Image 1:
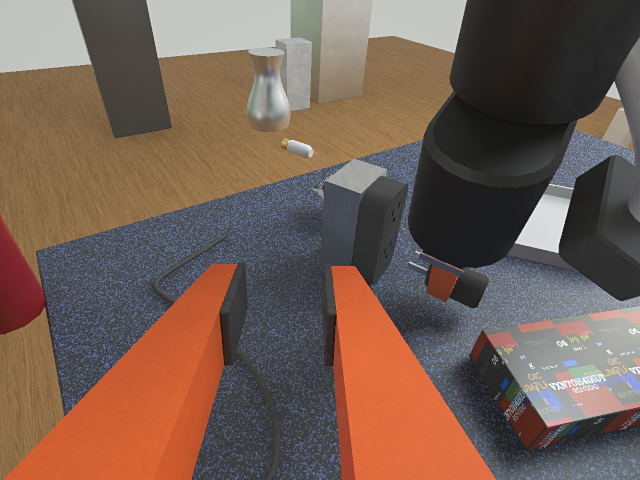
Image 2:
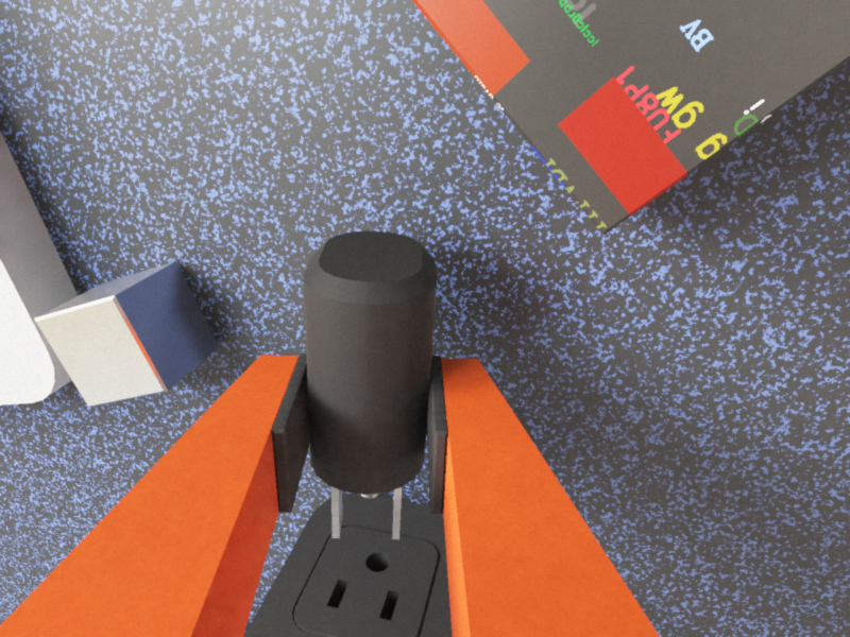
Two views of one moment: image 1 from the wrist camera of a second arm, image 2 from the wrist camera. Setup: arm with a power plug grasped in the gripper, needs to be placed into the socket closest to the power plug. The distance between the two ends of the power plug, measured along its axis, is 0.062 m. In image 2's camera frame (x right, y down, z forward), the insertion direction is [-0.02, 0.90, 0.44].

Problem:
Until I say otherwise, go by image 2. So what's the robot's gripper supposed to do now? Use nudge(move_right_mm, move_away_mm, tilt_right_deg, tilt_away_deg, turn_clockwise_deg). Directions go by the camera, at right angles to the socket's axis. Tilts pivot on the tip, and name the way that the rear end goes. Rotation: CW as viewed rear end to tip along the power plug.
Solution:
nudge(0.0, -0.1, -2, 1, 14)
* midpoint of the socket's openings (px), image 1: (386, 252)
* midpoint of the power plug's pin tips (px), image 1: (410, 262)
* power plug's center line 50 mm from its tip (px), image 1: (468, 287)
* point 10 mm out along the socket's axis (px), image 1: (397, 256)
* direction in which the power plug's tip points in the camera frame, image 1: [-0.82, -0.38, 0.42]
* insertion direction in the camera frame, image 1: [-0.84, -0.37, 0.39]
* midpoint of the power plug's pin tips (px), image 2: (368, 511)
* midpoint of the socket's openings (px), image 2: (370, 581)
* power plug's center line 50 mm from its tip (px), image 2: (371, 312)
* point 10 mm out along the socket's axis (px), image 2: (369, 551)
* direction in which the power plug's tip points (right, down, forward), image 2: [-0.05, 0.89, 0.45]
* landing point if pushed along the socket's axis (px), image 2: (370, 580)
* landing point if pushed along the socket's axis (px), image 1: (386, 252)
